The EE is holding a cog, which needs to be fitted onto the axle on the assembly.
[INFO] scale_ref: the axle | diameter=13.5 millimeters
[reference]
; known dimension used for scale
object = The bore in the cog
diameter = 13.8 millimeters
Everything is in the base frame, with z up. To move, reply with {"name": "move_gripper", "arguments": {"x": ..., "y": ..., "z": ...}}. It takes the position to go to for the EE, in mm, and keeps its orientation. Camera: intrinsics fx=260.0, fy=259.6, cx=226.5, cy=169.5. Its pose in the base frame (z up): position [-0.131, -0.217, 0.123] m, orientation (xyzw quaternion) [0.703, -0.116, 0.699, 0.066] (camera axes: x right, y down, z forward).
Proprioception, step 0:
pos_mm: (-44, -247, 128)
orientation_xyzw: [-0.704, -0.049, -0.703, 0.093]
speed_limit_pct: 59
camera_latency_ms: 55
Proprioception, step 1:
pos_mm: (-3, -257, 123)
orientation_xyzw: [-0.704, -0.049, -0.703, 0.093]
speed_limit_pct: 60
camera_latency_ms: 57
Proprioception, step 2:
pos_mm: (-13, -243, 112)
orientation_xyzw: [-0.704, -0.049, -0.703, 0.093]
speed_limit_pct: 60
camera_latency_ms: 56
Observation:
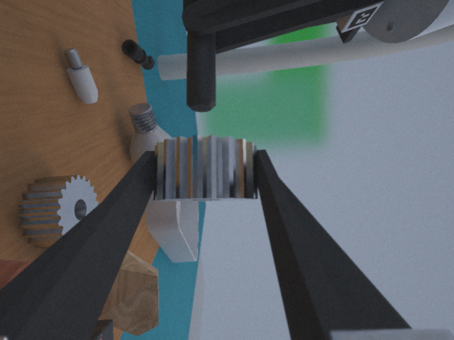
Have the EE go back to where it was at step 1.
{"name": "move_gripper", "arguments": {"x": -3, "y": -257, "z": 123}}
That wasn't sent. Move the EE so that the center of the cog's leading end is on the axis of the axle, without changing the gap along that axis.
{"name": "move_gripper", "arguments": {"x": -15, "y": -242, "z": 110}}
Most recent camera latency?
56 ms
